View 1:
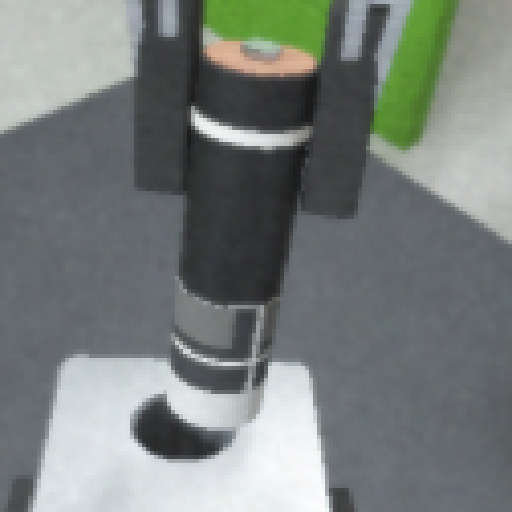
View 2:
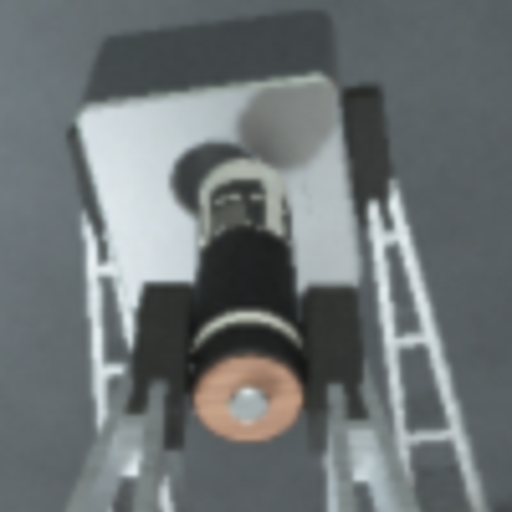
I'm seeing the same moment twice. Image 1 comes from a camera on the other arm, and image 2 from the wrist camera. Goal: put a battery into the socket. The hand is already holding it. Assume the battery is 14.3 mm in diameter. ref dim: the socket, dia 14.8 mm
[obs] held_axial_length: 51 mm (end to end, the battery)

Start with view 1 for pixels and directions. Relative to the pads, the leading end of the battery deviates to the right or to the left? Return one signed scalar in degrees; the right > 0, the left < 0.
-1.4
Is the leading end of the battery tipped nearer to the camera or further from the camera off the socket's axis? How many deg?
3.4° nearer
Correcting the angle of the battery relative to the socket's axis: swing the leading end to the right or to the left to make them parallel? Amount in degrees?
3.7° right
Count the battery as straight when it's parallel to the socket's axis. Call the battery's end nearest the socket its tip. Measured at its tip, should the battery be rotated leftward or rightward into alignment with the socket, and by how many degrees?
Rightward, 3.7°
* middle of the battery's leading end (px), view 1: (213, 400)
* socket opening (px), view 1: (183, 424)
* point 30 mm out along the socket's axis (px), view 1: (188, 252)
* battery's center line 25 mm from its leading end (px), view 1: (234, 249)
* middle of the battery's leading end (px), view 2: (244, 198)
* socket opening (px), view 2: (219, 183)
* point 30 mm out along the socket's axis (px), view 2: (205, 297)
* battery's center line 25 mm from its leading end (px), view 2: (246, 285)
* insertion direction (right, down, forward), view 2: [0.03, -0.54, 0.84]
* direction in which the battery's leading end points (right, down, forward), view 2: [-0.03, -0.48, 0.88]
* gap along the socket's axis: 5.1 mm
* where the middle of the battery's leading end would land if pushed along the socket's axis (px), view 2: (245, 181)
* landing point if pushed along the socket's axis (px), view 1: (212, 426)
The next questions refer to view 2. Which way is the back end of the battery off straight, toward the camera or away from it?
Toward the camera, by 4.1°.
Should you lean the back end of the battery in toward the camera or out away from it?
away
